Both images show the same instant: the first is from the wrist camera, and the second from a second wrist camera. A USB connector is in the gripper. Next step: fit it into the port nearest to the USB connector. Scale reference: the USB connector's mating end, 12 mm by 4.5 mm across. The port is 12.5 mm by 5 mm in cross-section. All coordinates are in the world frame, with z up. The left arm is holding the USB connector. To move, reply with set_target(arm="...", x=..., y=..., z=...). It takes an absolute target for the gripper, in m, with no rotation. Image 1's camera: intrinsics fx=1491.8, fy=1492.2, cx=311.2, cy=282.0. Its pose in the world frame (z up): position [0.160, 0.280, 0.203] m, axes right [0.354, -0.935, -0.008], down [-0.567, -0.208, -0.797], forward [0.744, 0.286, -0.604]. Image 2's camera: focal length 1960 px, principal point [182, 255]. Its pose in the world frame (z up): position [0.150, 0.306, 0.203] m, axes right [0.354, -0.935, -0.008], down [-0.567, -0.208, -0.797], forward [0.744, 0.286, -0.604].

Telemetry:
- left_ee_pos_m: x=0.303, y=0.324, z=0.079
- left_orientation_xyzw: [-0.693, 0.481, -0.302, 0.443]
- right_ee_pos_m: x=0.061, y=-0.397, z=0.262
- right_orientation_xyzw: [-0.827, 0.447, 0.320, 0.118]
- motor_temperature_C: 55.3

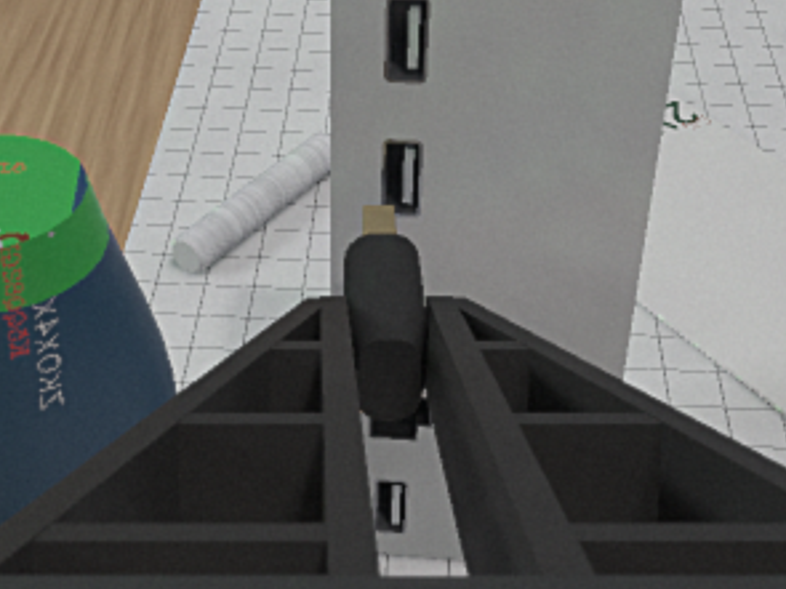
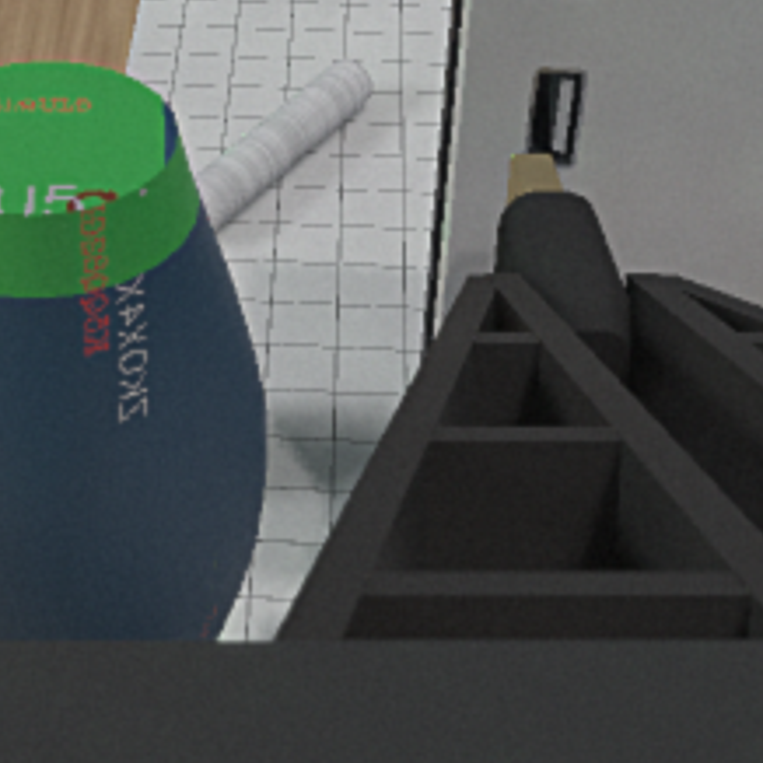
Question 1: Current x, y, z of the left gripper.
x=0.303, y=0.324, z=0.079
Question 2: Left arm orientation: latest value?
[-0.693, 0.481, -0.302, 0.443]
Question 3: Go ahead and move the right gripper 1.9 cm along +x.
set_target(arm="right", x=0.080, y=-0.397, z=0.262)
